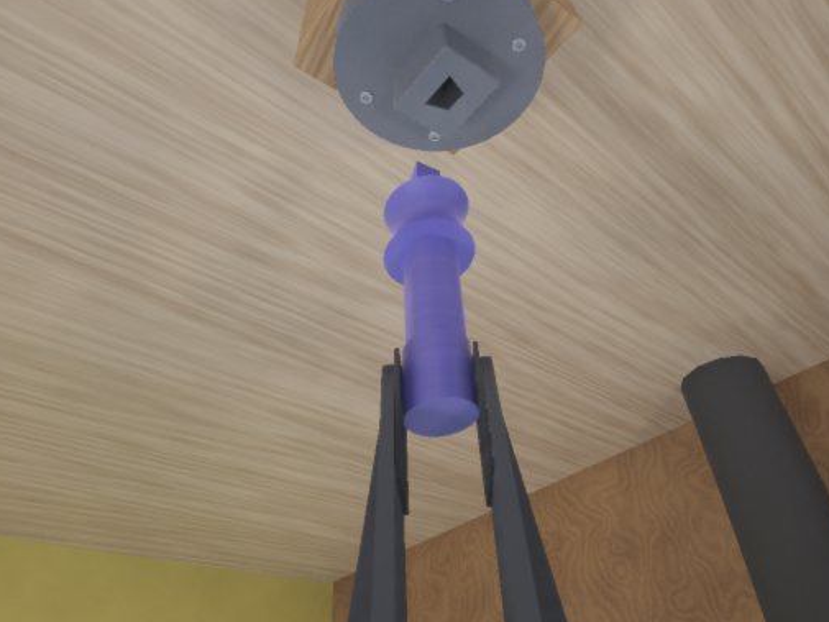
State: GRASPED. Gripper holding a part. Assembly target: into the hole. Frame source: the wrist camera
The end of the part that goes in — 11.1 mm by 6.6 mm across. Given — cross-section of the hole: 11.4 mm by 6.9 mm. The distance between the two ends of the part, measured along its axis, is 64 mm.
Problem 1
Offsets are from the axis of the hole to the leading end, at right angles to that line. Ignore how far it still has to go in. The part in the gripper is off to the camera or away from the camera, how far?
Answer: Away from the camera, 4.4 mm.

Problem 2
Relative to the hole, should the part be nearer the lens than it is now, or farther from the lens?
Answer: Nearer

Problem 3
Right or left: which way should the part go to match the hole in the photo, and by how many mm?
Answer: Right, 8.5 mm

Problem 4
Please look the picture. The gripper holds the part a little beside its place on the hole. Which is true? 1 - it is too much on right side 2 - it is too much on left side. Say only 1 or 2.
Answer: 2

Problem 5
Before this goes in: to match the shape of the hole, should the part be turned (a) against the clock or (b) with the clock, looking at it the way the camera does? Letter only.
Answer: b

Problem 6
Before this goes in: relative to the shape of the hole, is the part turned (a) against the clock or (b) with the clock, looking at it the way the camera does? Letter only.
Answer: a
